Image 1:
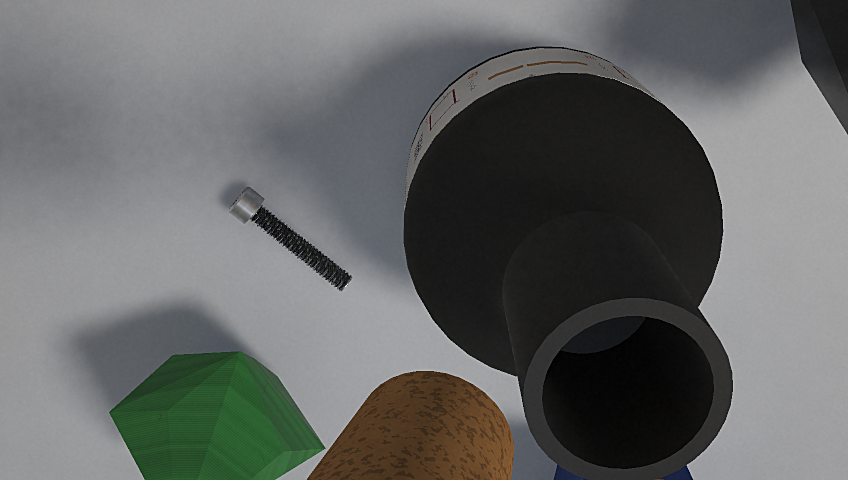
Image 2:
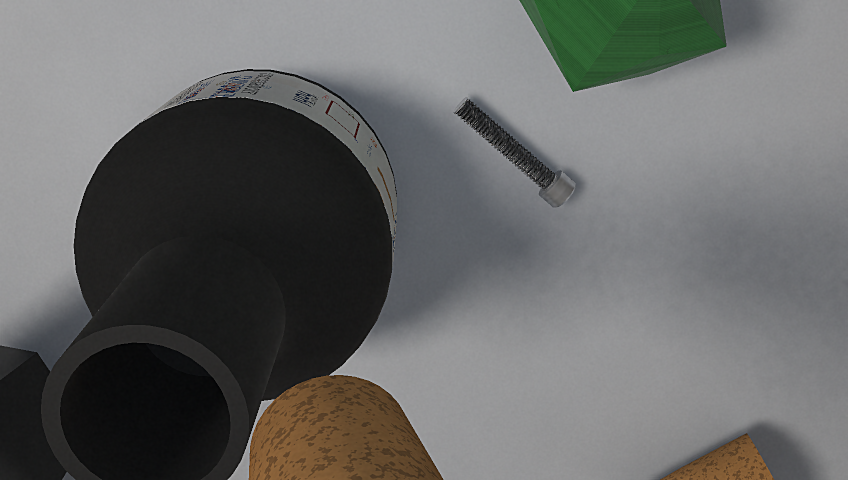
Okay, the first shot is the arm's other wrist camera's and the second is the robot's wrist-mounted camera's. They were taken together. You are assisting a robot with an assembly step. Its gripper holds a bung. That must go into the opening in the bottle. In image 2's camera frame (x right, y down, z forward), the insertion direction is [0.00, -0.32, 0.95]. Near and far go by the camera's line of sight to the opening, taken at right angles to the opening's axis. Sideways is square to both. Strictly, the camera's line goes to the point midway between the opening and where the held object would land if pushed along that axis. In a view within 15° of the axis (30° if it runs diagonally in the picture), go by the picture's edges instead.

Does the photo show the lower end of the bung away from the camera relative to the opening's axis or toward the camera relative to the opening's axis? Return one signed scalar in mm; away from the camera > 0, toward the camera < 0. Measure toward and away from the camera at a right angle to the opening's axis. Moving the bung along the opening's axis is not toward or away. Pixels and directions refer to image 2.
-13

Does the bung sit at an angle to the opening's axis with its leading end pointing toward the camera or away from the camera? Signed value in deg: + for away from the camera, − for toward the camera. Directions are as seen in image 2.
+5

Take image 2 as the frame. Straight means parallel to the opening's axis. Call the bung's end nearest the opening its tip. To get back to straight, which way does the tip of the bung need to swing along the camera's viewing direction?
Toward the camera

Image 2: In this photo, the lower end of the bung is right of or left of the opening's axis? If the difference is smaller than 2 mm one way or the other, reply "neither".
right

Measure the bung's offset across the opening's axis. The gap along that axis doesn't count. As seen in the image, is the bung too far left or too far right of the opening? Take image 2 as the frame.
Too far right

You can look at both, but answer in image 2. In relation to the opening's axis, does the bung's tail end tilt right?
yes

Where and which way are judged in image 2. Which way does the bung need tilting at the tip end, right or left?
Right

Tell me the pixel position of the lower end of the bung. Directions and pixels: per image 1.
[433, 443]

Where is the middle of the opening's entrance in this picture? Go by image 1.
[627, 394]

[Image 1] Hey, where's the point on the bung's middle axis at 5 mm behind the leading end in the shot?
[426, 461]

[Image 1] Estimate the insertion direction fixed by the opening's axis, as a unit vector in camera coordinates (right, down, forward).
[0.00, -0.33, 0.94]

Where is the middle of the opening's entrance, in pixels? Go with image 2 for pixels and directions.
[145, 420]

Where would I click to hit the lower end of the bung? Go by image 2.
[331, 448]

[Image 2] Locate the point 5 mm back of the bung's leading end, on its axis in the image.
[335, 465]

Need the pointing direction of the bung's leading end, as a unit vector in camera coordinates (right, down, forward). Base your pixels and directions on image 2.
[-0.21, -0.31, 0.93]

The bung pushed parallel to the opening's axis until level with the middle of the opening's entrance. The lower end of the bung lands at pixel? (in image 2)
[338, 410]

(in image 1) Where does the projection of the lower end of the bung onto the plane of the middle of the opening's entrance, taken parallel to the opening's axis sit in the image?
[432, 404]
